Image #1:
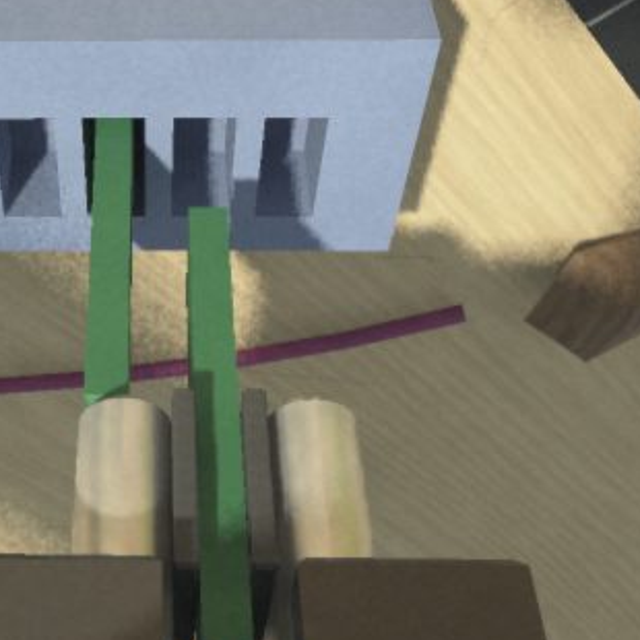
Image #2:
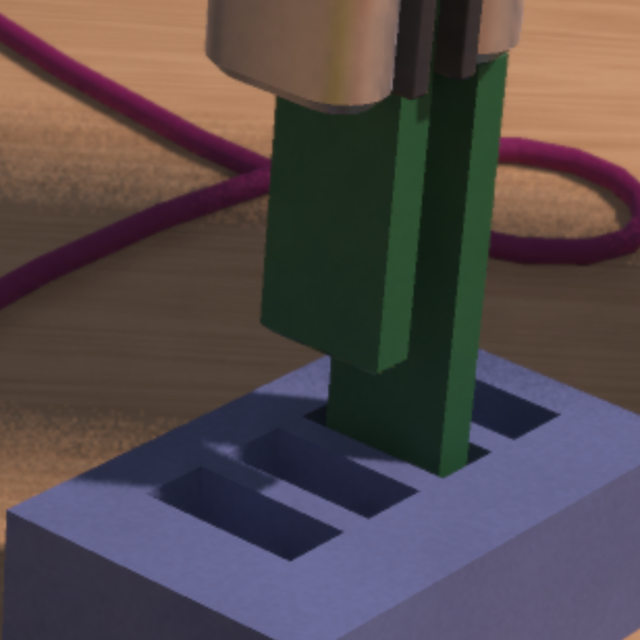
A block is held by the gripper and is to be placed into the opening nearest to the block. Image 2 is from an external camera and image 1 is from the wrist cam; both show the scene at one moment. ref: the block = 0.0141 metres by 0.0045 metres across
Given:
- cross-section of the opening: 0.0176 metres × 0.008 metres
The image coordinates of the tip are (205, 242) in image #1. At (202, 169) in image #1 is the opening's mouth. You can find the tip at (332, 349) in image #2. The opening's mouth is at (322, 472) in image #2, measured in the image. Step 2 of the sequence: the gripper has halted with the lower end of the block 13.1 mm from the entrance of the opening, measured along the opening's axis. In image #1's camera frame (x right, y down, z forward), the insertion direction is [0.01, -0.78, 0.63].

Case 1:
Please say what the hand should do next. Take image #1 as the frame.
It's lined up and straight, so slide it straight in.
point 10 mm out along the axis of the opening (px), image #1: (204, 224)
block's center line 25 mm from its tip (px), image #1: (212, 408)
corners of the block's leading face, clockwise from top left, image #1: (196, 207), (218, 207), (214, 275), (192, 275)
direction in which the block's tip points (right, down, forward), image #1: [0.01, -0.78, 0.63]
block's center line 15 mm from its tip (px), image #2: (344, 202)
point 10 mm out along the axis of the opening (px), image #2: (330, 379)
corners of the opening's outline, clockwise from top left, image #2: (225, 454), (278, 427), (420, 490), (368, 519)
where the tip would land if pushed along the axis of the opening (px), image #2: (322, 472)
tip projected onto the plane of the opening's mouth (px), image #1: (202, 169)
